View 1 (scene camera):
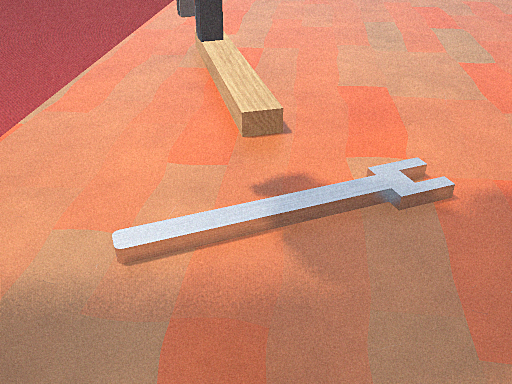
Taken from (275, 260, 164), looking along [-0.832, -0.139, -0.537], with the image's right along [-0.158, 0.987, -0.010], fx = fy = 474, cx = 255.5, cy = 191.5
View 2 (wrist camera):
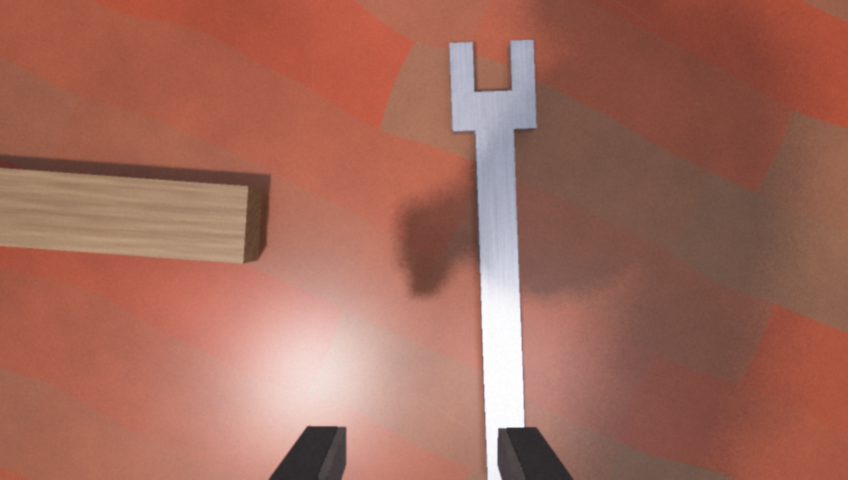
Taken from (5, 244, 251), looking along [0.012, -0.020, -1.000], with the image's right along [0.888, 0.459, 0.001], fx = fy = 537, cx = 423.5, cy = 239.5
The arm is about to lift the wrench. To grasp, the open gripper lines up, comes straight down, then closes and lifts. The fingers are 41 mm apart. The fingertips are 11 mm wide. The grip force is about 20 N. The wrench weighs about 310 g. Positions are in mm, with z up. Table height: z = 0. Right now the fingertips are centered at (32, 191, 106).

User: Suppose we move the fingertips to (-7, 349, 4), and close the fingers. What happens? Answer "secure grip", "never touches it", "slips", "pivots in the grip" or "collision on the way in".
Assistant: never touches it

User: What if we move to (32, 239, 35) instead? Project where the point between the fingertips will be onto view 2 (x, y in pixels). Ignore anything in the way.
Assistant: (477, 268)

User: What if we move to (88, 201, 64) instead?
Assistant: (579, 444)

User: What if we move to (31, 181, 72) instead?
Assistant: (404, 429)

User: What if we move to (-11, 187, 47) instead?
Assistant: (318, 342)
